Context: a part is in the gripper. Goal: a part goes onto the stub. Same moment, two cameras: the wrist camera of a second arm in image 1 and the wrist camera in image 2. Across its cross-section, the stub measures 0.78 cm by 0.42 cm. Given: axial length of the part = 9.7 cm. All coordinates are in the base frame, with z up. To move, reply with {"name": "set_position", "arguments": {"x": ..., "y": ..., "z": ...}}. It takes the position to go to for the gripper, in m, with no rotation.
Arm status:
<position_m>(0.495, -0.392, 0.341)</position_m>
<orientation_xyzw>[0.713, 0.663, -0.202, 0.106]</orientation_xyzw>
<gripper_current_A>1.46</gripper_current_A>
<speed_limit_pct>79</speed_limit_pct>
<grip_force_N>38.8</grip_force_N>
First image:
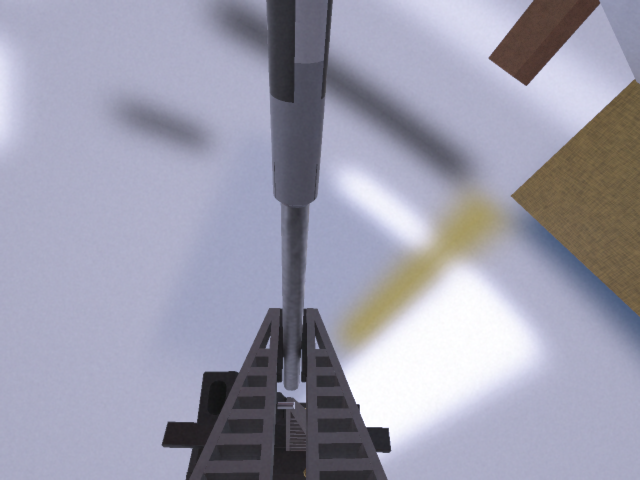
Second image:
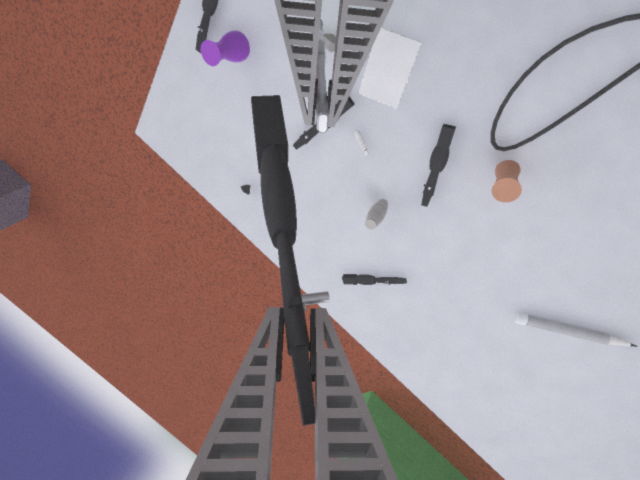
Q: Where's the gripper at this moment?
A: (0.495, -0.392, 0.341)
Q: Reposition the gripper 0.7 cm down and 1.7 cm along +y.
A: {"name": "set_position", "arguments": {"x": 0.495, "y": -0.375, "z": 0.334}}
